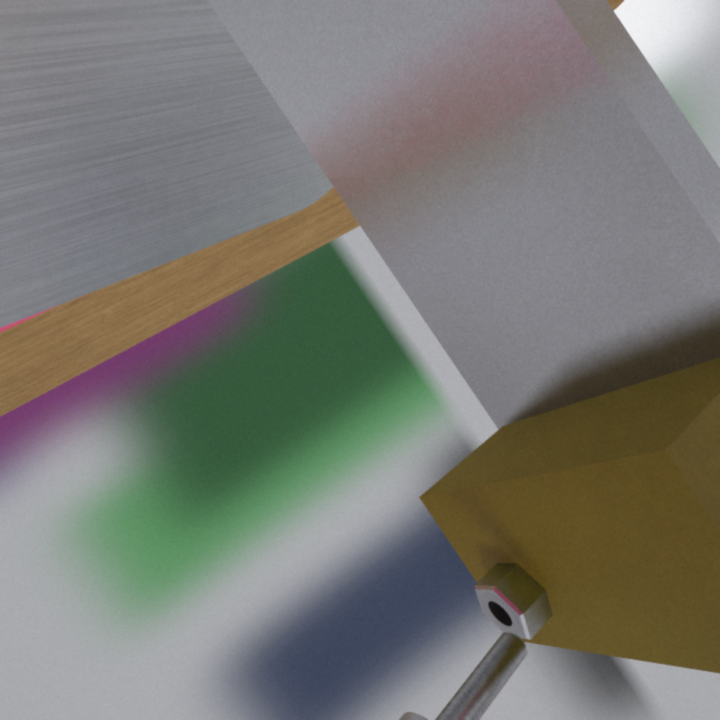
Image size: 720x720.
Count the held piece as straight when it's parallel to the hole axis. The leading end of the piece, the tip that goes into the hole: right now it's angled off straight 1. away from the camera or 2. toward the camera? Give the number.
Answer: 1

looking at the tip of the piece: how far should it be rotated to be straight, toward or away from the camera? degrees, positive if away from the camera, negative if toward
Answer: -8°

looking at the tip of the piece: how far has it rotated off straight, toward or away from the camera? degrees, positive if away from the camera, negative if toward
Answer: +8°

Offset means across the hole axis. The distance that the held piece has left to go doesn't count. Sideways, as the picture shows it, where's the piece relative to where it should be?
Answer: Too far right

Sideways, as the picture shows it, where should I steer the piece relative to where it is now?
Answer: Further left

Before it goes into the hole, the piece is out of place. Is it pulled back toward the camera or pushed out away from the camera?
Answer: Pulled back

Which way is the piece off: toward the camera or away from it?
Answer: Toward the camera, 7.5 mm.

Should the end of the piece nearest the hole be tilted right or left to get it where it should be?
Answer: right
